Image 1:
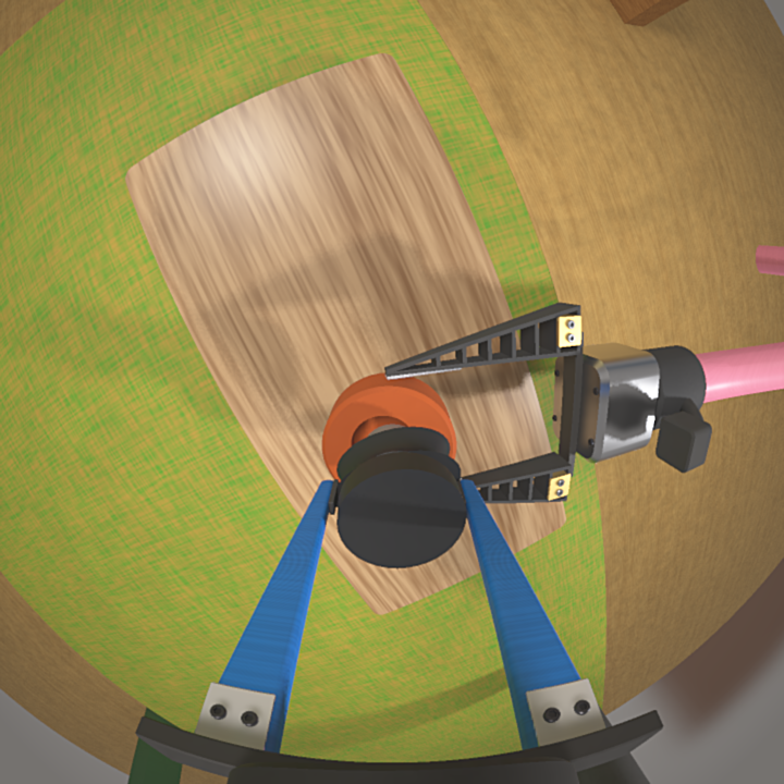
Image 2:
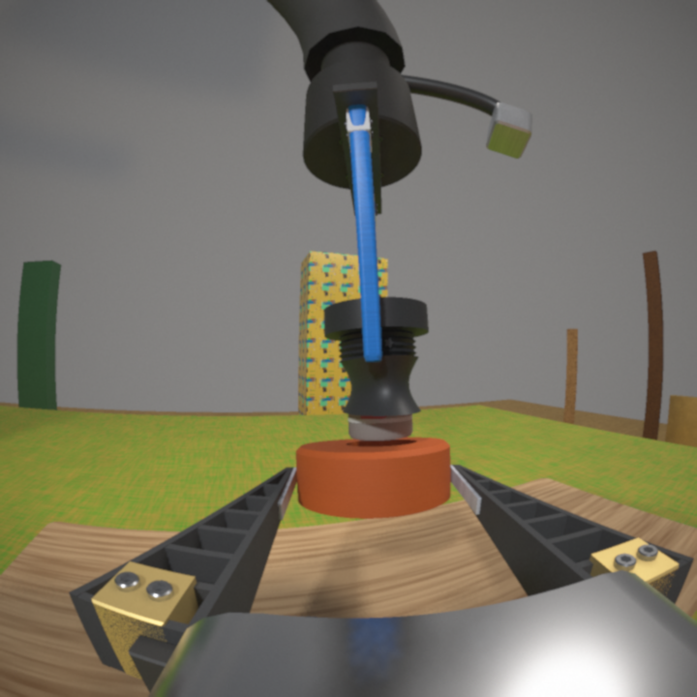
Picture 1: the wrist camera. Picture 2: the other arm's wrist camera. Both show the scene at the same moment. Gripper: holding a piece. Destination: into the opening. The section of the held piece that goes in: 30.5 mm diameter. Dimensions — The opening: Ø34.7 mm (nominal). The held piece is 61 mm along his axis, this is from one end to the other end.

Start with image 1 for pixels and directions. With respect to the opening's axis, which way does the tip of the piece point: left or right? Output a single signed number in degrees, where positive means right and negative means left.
-4

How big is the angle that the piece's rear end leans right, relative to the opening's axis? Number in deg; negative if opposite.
4
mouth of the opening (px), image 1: (383, 445)
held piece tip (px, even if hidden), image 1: (391, 449)
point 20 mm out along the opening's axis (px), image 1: (382, 465)
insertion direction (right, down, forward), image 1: [0.00, -0.34, 0.94]
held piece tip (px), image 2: (380, 435)
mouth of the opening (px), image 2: (381, 442)
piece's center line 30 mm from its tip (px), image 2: (378, 372)
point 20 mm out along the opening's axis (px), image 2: (380, 402)
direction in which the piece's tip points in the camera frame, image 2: [0.04, 0.99, -0.11]
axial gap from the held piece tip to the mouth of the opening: 4 mm
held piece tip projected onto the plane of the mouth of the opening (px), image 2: (381, 443)
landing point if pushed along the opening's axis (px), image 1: (391, 446)
